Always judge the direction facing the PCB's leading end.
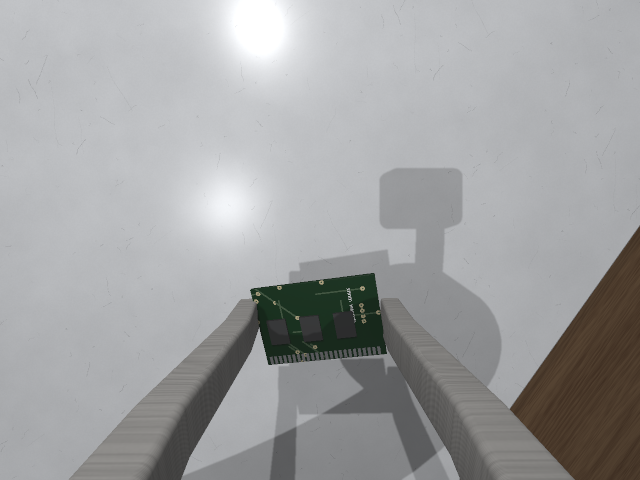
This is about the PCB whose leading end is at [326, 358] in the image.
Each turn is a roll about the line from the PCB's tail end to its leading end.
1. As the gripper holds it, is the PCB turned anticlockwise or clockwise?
anticlockwise

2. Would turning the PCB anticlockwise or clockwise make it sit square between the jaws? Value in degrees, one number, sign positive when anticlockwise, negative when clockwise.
-7
